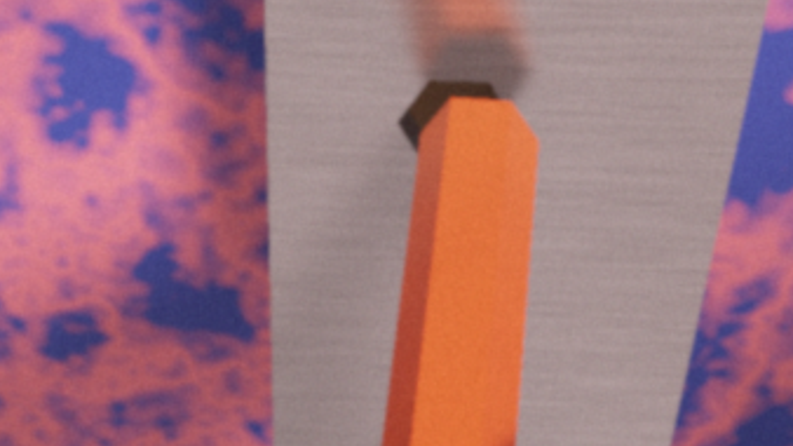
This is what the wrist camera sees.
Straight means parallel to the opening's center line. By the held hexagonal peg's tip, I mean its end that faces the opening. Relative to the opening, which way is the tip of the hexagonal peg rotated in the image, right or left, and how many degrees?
Right, 6 degrees

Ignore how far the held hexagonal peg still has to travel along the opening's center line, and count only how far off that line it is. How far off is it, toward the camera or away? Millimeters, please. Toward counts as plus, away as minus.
+2.3 mm

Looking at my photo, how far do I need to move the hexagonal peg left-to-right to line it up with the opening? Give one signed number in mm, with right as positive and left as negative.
-2.4 mm

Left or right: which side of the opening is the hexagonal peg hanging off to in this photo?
right

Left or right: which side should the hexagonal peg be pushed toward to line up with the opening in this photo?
left

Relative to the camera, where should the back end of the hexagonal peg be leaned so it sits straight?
Toward the camera

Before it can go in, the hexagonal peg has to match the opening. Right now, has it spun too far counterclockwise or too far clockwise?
counterclockwise

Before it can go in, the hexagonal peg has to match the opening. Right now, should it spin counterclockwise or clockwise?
clockwise

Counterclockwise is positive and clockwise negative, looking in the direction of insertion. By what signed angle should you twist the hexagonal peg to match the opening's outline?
-2°
